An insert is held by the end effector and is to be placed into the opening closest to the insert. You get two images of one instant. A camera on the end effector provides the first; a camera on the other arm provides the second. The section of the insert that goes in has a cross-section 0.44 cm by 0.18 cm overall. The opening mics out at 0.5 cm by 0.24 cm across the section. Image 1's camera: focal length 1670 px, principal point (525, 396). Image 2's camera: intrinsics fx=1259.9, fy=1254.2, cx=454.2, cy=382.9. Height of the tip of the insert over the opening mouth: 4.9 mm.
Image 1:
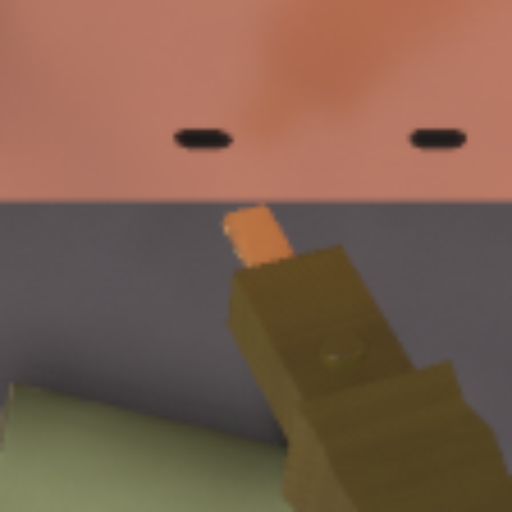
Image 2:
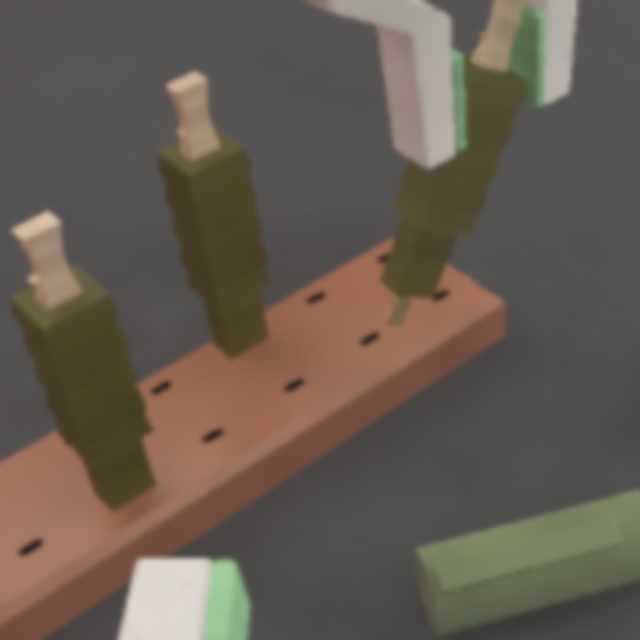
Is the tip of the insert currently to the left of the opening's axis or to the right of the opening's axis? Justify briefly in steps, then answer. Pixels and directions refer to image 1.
Tip at (245, 216), opening at (203, 139)
Gap along the axis ≈ 4.9 mm
Pushed straight in, it lands at (250, 173)
Its miss has a component of 51.5 px to the right
Scale that way ≈ 11.77 px/mm
Offset = 51.5 / 11.77 = 4.4 mm
Final answer: right

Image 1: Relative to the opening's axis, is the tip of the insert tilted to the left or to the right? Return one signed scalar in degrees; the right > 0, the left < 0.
-28

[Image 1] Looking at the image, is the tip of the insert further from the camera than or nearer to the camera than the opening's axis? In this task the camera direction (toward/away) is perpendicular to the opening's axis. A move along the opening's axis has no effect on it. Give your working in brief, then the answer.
Image 1: tip at (245, 216), opening at (203, 139)
Image 2: tip at (394, 323), opening at (369, 338)
Let g be the gap along the axis, d the offset away from image 1's camera, and s the offset to the right in image 1
s ≈ 4.4 mm
In image 1 it looks 5.8 mm out along the axis: 0.74 g + 0.67 d - 0.01 s = 5.8
In image 2 it looks 2.6 mm out along the axis: 0.74 g - 0.63 d + 0.25 s = 2.6
Solving: g = 4.9 mm, d = 3.3 mm
Final answer: further

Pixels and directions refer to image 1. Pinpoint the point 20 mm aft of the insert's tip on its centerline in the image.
(343, 390)

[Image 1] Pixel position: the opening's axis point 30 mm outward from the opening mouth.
(159, 436)

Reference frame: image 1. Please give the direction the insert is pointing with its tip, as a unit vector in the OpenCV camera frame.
[-0.47, -0.74, 0.47]

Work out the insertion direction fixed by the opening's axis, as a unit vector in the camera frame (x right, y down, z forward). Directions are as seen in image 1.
[0.00, -0.83, 0.56]

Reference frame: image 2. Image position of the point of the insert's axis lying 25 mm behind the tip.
(433, 216)

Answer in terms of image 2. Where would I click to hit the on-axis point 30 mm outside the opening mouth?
(357, 226)

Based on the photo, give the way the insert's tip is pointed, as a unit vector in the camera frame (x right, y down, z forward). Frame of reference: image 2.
[-0.34, 0.84, 0.42]

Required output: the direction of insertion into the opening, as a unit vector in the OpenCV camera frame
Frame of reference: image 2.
[0.04, 0.71, 0.70]

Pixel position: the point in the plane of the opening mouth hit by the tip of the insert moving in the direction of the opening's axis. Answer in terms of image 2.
(395, 340)
